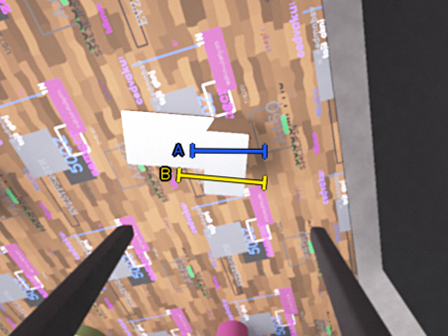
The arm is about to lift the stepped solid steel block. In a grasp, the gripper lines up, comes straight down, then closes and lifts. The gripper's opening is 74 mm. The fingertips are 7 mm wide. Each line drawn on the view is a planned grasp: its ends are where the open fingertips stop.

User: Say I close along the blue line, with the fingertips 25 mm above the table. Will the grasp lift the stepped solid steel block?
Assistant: Yes.
